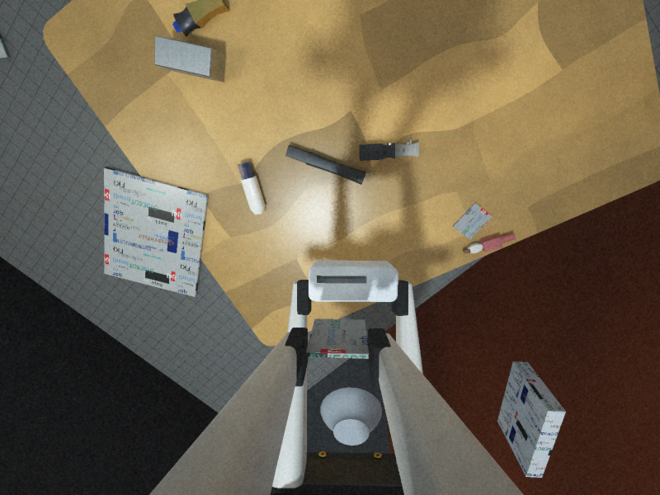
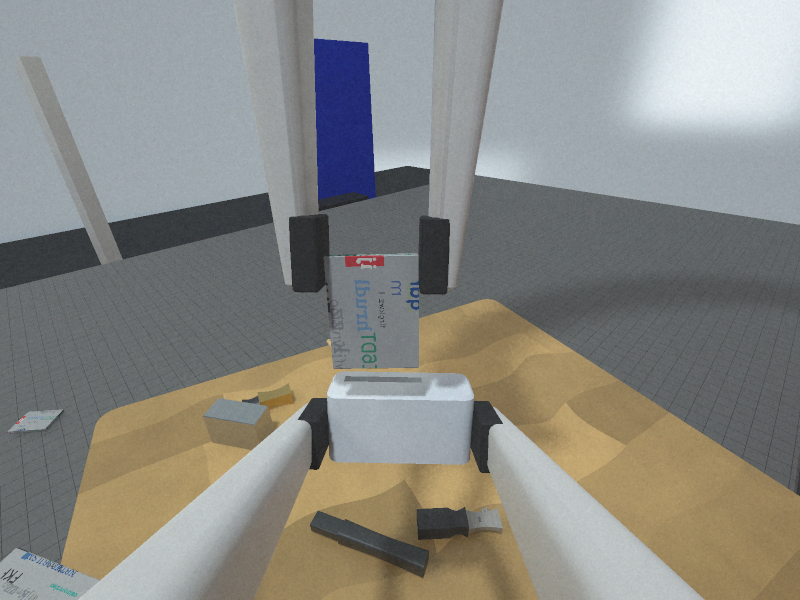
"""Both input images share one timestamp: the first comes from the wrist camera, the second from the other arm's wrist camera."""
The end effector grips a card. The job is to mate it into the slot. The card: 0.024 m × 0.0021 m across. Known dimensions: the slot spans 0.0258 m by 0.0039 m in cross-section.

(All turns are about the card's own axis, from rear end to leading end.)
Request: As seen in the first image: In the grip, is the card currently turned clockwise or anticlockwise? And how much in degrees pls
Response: anticlockwise, 0.1 degrees
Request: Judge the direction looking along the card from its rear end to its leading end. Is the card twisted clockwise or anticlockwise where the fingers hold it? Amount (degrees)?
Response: anticlockwise, 0.1 degrees
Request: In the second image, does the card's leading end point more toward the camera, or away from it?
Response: away
